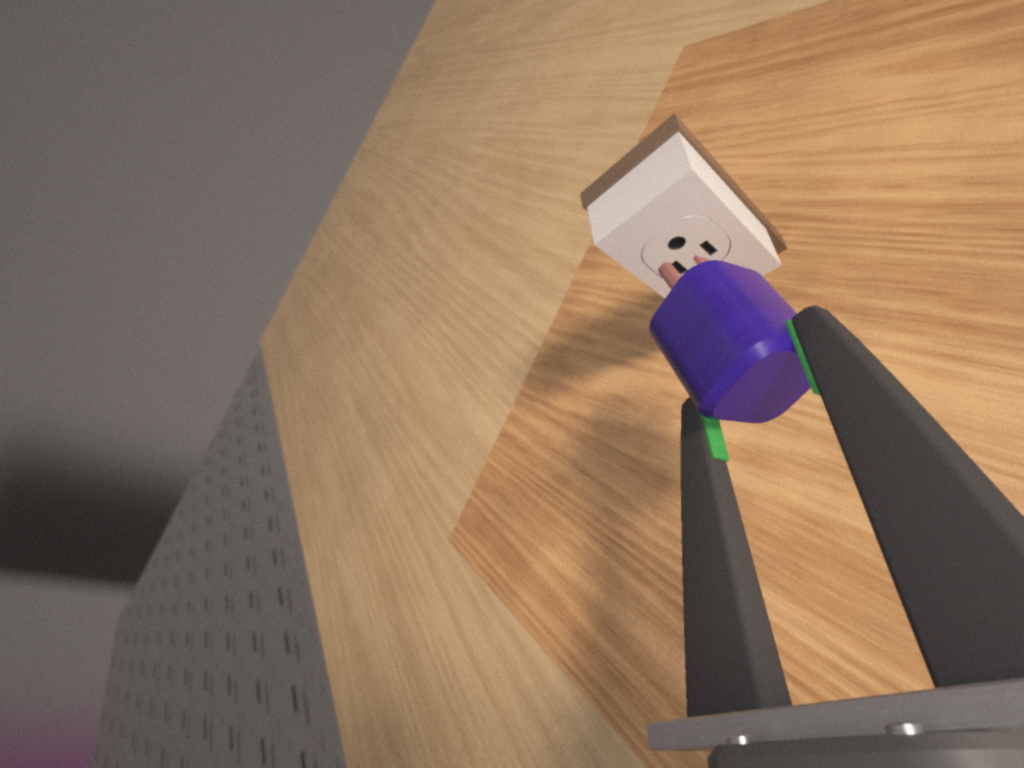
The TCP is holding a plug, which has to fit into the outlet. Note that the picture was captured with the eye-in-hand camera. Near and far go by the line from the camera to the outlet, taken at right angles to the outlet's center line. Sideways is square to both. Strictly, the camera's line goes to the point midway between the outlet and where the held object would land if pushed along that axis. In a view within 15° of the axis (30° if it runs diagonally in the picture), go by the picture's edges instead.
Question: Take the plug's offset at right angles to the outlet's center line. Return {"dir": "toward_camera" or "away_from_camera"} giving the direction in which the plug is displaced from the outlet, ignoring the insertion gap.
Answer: {"dir": "toward_camera"}
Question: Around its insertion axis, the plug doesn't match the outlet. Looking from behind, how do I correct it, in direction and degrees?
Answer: Clockwise by 17°
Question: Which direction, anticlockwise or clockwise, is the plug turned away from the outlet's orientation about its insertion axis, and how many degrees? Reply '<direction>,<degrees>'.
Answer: anticlockwise,17
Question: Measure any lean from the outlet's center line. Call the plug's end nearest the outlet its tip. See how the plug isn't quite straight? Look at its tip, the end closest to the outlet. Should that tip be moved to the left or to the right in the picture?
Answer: Right
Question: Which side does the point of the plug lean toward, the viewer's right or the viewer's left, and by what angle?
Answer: The viewer's left, 15°
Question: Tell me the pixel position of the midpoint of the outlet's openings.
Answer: (685, 251)
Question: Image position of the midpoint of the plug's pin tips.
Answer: (677, 271)
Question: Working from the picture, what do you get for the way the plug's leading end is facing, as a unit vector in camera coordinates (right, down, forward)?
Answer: [-0.26, -0.72, 0.65]
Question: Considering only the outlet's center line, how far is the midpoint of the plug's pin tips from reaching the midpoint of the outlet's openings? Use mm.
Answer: 19 mm
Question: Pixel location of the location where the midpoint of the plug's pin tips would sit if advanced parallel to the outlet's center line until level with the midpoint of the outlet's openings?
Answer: (666, 232)
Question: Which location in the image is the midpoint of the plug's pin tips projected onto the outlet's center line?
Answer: (697, 289)
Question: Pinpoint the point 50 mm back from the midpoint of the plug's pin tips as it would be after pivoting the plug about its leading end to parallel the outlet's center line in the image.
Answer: (715, 398)
